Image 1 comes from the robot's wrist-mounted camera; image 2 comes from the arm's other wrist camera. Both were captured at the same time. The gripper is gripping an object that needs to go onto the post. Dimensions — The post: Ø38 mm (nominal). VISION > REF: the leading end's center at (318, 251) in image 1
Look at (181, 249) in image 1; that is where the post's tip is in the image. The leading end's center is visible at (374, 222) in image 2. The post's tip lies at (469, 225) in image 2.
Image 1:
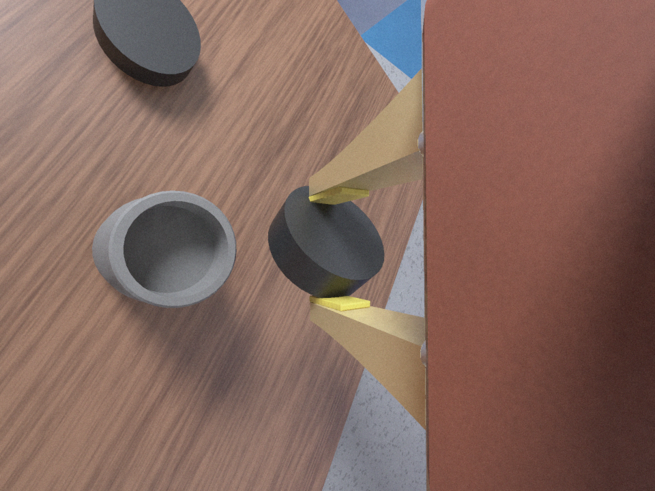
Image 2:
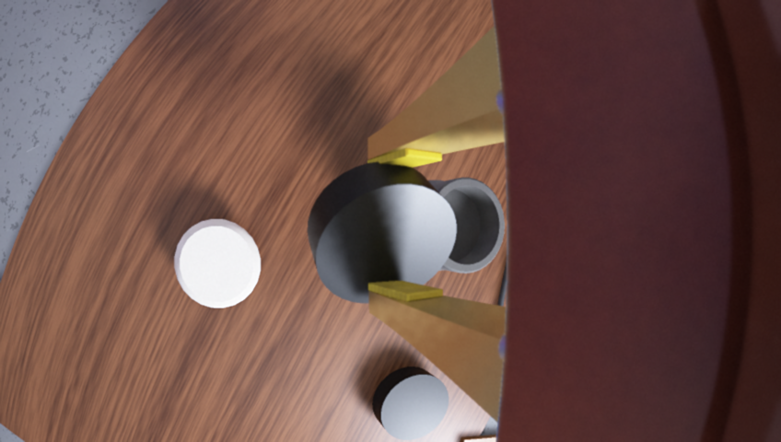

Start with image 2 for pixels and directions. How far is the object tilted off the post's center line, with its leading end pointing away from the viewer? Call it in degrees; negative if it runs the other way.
-1
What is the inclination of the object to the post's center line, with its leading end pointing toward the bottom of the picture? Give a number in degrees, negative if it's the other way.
-34
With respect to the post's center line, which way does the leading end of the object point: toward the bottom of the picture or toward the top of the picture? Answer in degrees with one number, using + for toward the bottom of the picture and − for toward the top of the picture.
-34
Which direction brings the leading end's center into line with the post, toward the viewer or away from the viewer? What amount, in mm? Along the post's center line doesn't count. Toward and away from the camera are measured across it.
away, 44.8 mm
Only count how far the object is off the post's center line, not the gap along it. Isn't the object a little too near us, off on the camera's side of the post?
Yes
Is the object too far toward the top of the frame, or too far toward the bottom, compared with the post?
Too far toward the top
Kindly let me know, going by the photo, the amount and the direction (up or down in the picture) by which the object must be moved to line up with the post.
Down, 1.3 mm
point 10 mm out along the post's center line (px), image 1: (190, 248)
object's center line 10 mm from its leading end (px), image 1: (332, 235)
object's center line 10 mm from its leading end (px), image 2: (385, 242)
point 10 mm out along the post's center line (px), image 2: (484, 225)
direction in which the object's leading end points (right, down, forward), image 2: [-0.34, -0.55, 0.77]
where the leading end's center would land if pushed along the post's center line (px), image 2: (359, 222)
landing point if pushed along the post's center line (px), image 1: (296, 251)
